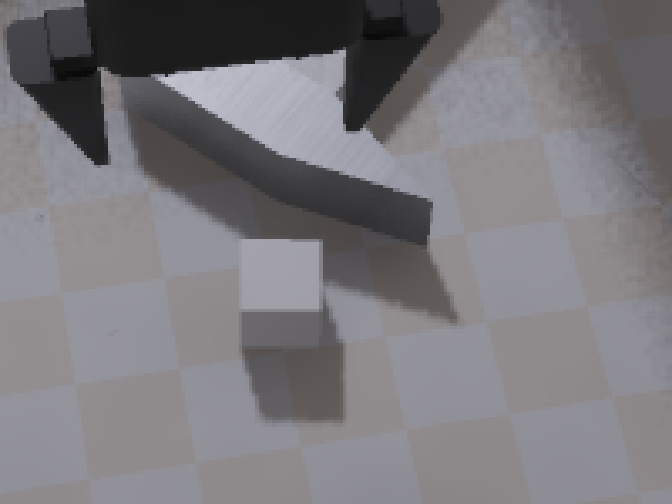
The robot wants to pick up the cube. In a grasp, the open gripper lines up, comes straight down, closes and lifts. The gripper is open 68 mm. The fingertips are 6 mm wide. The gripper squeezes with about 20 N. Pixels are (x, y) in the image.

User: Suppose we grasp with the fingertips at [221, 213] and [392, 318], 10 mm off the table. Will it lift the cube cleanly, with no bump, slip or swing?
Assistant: No.
